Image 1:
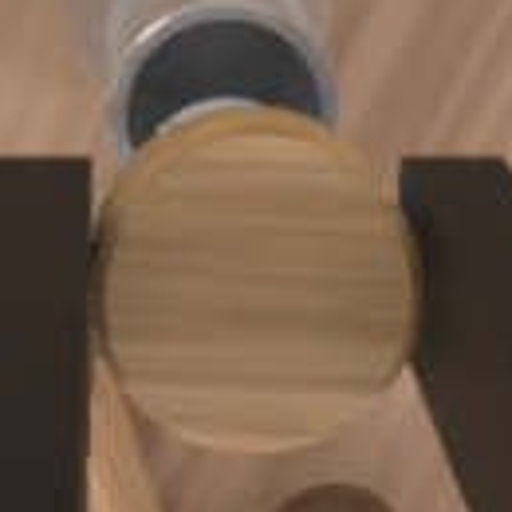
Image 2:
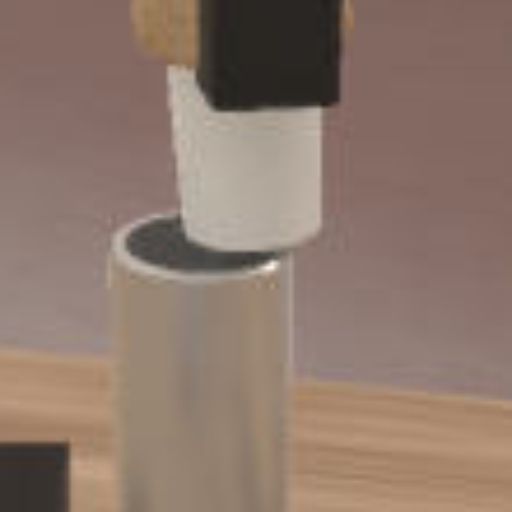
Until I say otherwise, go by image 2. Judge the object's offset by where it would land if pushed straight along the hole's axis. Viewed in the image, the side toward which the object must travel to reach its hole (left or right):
Left

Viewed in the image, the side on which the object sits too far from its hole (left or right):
Right

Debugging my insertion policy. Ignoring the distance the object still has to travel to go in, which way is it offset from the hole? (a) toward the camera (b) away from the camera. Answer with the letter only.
b

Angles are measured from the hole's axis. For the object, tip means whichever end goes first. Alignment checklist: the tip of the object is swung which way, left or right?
right

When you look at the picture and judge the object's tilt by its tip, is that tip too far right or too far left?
The tip is too far right.
